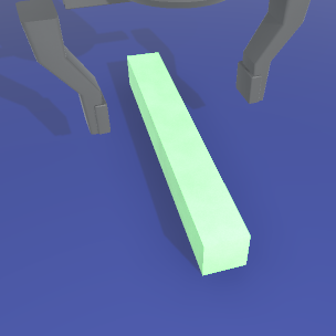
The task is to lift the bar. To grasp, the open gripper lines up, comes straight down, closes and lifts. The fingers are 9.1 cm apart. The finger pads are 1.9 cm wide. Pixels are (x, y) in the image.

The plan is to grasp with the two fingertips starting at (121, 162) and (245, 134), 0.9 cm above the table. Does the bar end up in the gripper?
Yes
